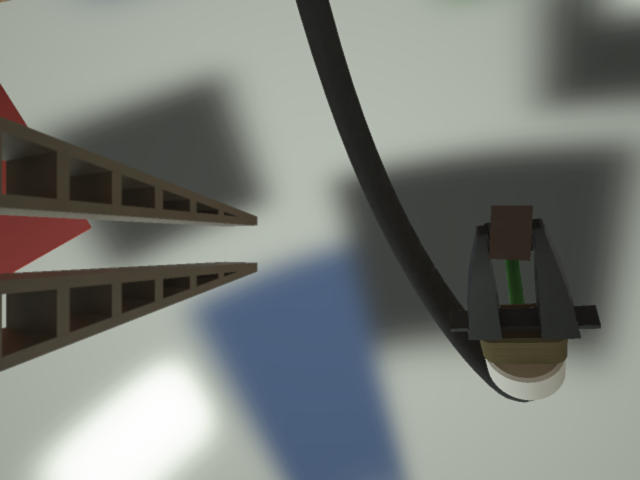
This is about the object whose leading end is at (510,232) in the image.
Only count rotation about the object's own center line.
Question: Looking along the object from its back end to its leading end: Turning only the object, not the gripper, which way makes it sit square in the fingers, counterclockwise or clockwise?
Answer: clockwise
